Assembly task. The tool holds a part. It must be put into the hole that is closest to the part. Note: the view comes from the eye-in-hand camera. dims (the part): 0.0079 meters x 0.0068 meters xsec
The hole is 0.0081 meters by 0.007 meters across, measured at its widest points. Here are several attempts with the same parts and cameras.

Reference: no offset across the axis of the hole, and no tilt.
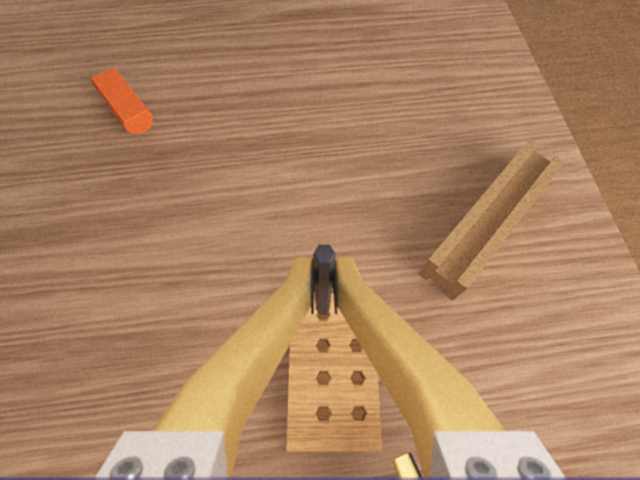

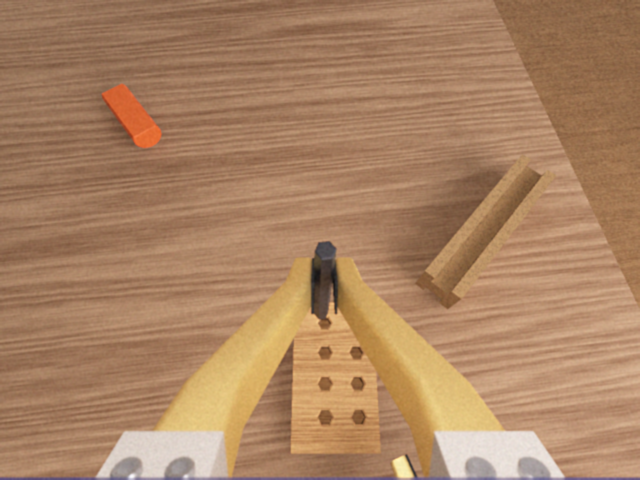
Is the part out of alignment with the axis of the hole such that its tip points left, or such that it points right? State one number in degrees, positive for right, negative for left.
-1

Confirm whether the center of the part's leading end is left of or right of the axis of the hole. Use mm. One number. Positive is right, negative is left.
-2

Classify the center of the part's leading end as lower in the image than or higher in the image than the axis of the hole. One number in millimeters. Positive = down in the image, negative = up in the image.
0

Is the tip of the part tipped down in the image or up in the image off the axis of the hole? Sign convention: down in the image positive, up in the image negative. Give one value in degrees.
2
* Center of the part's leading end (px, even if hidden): (321, 313)
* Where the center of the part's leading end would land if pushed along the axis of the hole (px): (321, 322)

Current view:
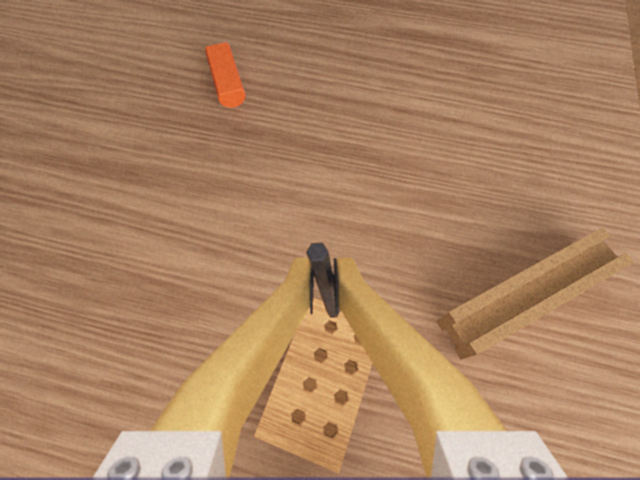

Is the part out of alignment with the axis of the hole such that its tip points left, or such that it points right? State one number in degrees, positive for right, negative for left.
6

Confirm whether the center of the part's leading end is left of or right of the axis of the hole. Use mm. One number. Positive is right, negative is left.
1

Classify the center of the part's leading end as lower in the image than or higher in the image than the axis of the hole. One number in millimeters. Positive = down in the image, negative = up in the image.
-4

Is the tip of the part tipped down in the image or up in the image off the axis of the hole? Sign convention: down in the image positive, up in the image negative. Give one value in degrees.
2
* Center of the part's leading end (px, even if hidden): (333, 311)
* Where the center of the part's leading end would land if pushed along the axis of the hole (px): (332, 320)
